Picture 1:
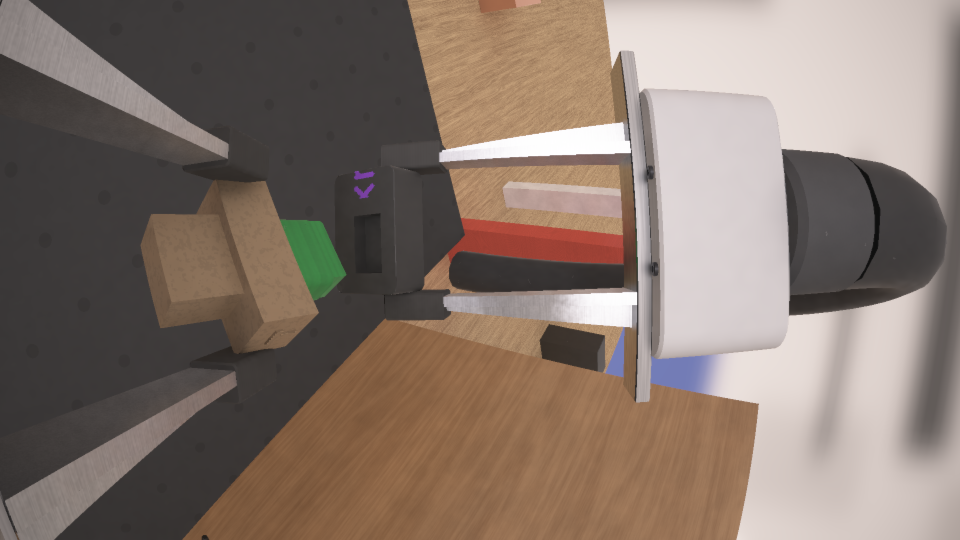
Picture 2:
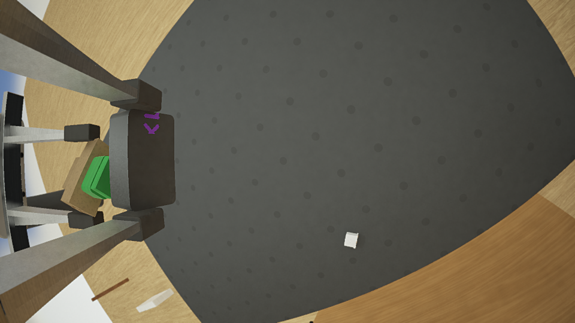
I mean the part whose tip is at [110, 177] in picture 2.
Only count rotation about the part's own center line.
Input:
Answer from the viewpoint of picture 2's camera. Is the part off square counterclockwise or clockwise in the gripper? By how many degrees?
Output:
31.9° clockwise
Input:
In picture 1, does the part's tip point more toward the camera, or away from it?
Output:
away
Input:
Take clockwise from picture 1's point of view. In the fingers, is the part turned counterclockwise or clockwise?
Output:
counterclockwise
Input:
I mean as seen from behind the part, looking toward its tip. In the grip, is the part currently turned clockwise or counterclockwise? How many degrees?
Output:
31.9° counterclockwise
